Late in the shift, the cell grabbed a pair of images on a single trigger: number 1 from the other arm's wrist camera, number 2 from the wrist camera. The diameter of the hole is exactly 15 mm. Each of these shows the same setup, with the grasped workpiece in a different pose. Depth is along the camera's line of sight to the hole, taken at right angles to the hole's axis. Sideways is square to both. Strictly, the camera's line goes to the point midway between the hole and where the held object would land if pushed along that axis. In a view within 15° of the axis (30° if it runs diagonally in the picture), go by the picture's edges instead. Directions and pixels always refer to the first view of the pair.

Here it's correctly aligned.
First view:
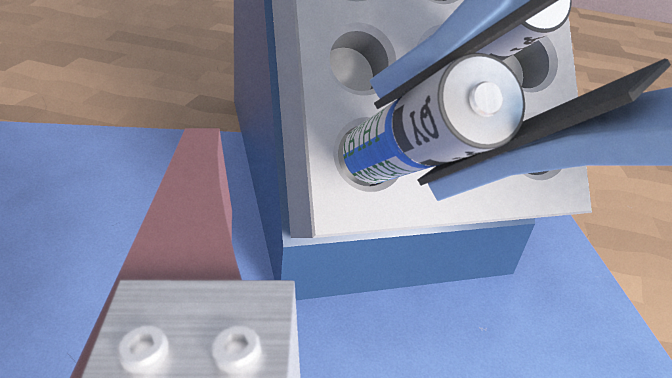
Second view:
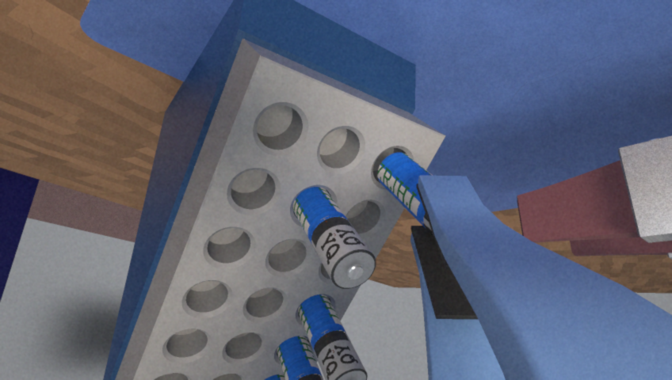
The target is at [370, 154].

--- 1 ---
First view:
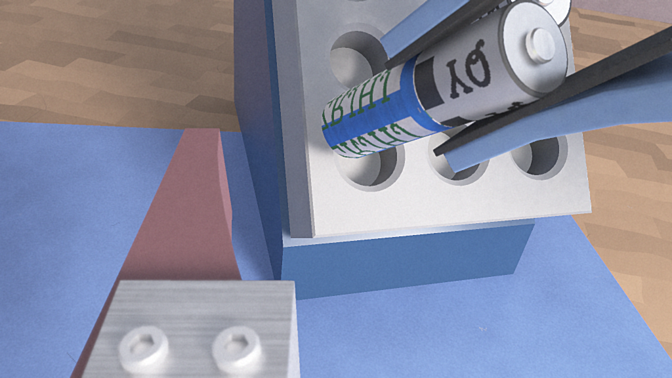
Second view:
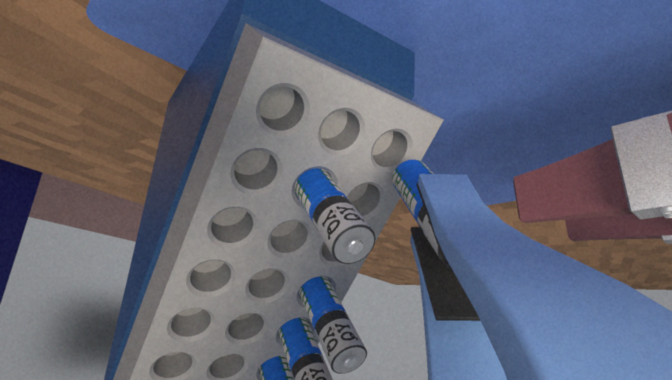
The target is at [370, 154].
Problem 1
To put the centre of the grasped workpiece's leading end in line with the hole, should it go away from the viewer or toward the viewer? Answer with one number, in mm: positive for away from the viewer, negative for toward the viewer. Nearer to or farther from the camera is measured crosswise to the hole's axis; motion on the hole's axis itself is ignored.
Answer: +4

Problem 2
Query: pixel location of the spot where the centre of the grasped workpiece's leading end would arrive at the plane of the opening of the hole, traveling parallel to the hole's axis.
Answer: [339, 134]

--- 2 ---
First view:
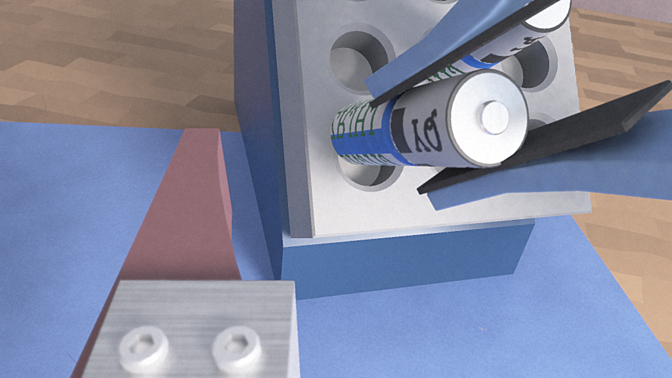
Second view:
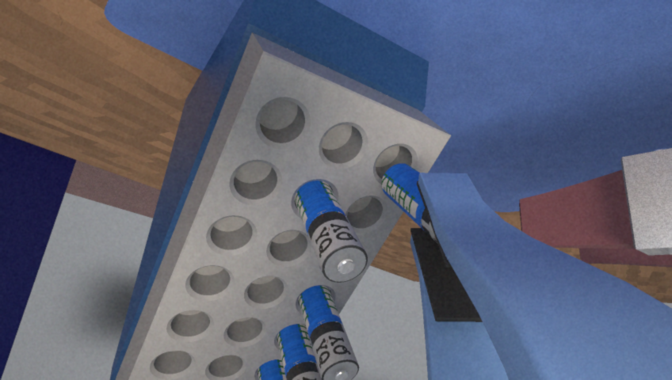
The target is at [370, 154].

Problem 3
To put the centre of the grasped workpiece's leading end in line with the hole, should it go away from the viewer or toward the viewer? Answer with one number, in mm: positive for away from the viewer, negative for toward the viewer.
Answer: +1

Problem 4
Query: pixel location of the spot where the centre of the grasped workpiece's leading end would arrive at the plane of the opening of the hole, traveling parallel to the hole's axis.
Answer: [356, 135]

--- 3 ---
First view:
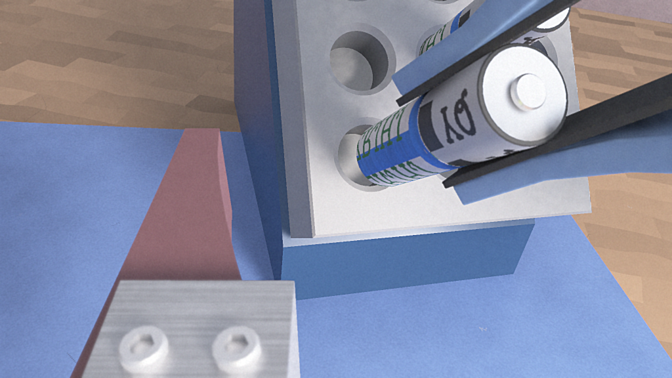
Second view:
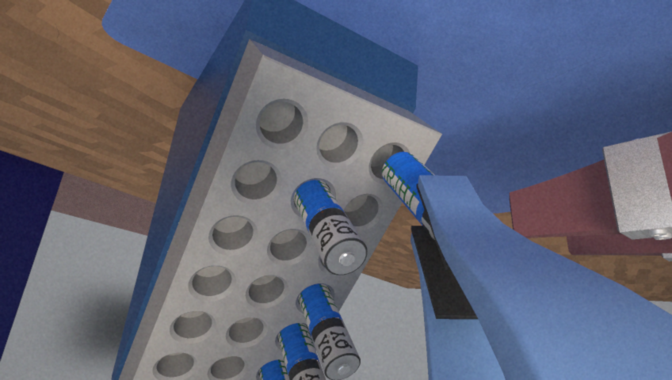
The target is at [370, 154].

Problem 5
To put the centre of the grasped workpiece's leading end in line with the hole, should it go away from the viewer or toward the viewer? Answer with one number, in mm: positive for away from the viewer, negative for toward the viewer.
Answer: 0

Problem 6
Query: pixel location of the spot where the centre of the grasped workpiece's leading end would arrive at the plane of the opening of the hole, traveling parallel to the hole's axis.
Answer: [374, 160]
